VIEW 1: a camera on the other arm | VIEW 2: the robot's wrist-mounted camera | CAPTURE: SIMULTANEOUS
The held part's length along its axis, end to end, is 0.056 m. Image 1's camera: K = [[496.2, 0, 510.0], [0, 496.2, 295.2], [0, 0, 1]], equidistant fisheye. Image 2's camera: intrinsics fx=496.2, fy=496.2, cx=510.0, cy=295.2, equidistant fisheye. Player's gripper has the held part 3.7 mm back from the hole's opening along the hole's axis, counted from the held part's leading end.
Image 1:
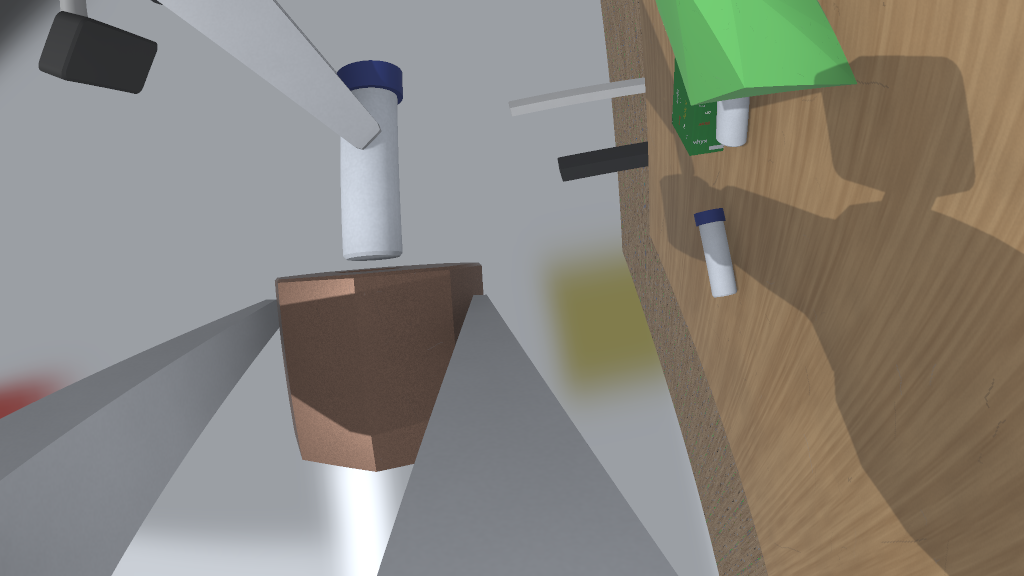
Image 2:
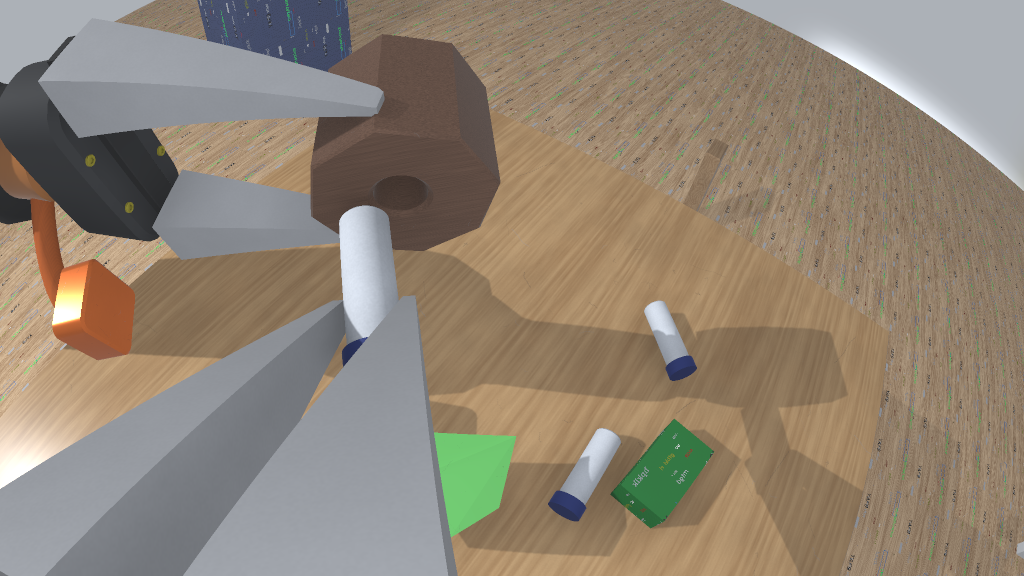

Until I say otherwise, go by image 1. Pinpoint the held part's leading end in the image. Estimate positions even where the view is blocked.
(373, 257)

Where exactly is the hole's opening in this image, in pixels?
(368, 270)

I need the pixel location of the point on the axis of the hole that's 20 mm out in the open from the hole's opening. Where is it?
(364, 206)

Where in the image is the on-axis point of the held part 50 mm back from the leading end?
(369, 94)

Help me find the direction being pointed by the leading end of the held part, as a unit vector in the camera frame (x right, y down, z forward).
[0.07, 1.00, 0.00]

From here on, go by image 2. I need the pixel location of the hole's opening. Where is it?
(400, 197)

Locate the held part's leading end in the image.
(363, 220)

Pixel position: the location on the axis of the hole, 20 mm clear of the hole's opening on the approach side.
(401, 247)

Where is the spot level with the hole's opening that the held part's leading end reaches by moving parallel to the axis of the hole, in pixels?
(364, 211)

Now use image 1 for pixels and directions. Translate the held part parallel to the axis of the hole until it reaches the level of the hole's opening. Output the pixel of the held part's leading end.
(374, 270)

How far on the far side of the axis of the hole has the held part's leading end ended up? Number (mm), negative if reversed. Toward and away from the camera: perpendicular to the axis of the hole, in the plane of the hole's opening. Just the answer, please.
-14.5

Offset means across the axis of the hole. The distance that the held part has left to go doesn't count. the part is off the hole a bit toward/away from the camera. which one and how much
toward, 14.5 mm

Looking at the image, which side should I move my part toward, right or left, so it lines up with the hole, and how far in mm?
Left, 1.6 mm

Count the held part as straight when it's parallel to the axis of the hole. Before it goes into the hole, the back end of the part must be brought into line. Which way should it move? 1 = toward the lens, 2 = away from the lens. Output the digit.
1

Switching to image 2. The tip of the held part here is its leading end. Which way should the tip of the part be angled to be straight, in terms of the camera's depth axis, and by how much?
Toward the camera, 2°

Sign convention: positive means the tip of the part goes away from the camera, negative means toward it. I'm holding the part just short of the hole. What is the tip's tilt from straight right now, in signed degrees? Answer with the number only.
2
